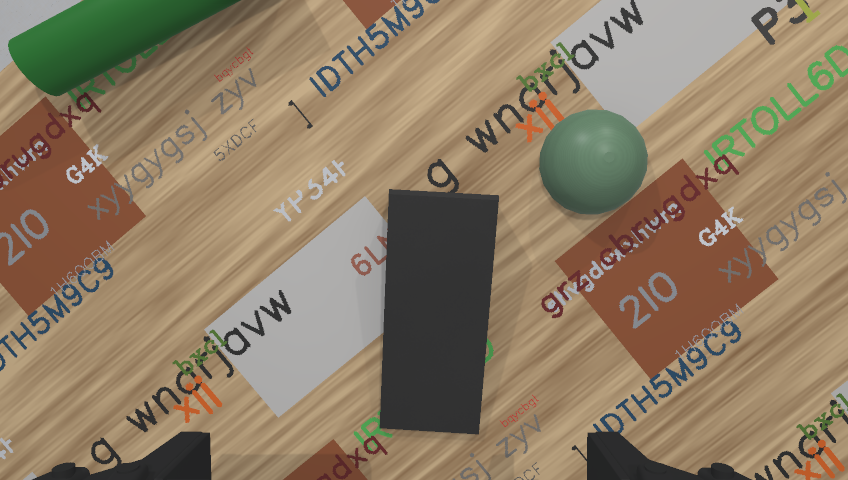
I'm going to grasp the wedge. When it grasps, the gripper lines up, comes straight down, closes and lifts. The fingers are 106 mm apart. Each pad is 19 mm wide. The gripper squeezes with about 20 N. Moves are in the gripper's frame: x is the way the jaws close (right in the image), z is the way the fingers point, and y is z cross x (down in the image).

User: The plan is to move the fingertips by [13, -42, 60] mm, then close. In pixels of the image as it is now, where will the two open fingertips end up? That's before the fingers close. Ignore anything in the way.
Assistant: [306, 288] and [574, 286]

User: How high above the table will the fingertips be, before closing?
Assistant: 25 mm

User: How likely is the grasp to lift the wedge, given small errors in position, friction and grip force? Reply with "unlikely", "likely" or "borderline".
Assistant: unlikely
